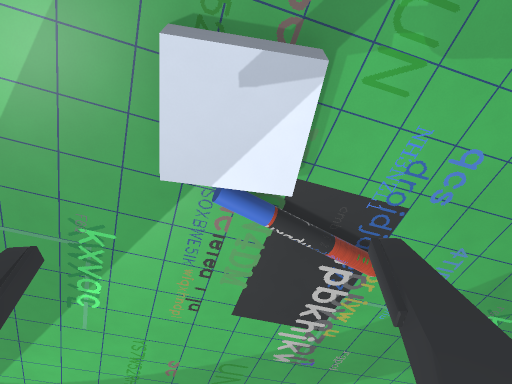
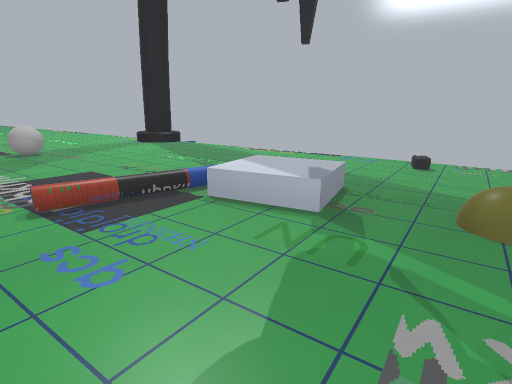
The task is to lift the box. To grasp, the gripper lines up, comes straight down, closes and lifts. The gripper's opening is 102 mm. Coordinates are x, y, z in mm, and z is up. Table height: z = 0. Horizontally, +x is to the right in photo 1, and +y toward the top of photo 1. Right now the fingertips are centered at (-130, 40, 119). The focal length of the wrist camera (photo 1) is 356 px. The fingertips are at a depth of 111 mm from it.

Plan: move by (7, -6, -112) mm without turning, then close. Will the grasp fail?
No.

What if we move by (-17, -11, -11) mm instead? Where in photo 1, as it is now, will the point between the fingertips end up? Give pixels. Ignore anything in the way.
(162, 249)

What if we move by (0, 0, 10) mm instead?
(199, 274)

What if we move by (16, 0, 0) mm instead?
(253, 248)

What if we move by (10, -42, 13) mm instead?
(239, 360)

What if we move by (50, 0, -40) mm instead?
(340, 175)

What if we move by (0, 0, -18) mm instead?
(209, 211)

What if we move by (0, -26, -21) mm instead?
(215, 257)
